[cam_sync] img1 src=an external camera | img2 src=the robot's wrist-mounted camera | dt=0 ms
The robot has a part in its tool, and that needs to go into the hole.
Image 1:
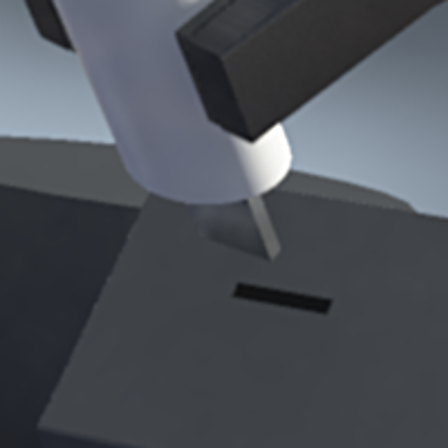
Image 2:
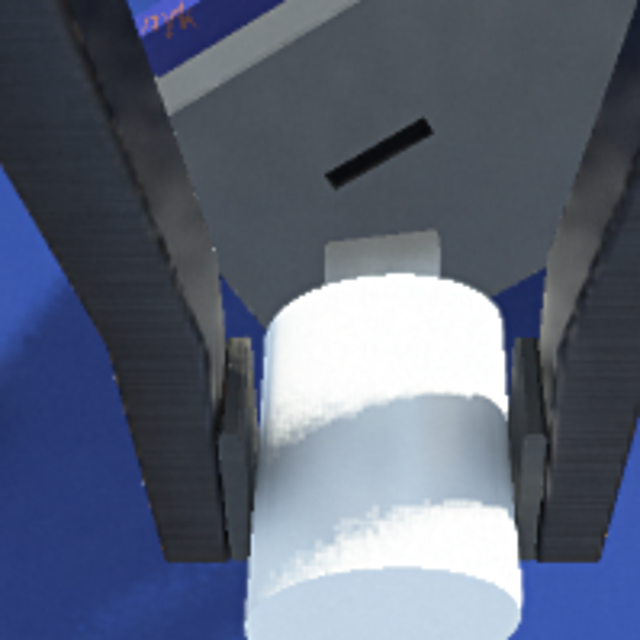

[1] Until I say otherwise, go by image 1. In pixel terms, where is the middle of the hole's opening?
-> (281, 298)
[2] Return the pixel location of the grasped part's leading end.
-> (240, 244)
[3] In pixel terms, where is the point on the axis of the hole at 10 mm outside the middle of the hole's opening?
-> (273, 248)
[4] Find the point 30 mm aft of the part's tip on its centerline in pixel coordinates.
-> (168, 64)
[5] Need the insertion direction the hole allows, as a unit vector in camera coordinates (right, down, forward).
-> [0.19, 0.58, 0.79]
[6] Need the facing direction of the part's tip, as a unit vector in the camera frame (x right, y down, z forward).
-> [0.35, 0.65, 0.68]
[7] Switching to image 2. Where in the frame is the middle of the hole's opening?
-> (379, 154)
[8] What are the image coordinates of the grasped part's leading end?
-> (382, 242)
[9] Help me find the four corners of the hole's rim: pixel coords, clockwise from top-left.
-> (323, 174), (424, 116), (434, 133), (334, 190)
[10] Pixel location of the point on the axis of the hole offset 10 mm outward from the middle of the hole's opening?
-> (396, 203)
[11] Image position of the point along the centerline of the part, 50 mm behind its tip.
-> (382, 591)
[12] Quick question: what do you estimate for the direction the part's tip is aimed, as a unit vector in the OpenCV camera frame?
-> [0.00, -0.75, 0.66]
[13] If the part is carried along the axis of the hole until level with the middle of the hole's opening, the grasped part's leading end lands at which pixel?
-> (361, 181)
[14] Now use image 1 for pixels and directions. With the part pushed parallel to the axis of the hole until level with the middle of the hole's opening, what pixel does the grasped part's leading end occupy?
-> (252, 305)
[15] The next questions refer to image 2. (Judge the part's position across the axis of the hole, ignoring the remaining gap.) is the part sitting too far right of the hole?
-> no
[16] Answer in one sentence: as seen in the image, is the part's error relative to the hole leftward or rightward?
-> Its error is leftward.
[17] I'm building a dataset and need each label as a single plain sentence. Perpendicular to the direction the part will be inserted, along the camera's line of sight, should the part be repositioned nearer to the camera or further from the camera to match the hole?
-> It should be repositioned nearer to the camera.
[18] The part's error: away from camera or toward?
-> Away from the camera.
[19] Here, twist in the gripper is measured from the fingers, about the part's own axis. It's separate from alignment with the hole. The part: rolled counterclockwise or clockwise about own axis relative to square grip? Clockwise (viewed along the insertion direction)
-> counterclockwise
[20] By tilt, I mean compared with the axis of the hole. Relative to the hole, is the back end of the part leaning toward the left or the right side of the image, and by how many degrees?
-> Toward the left side, 11.7 degrees
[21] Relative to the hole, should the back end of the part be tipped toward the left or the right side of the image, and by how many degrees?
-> Toward the right side, 11.7 degrees
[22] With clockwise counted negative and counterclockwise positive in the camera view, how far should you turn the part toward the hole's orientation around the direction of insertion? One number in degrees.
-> +19.3°
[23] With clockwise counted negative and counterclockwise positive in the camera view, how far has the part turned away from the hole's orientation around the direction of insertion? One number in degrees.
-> -19.3°
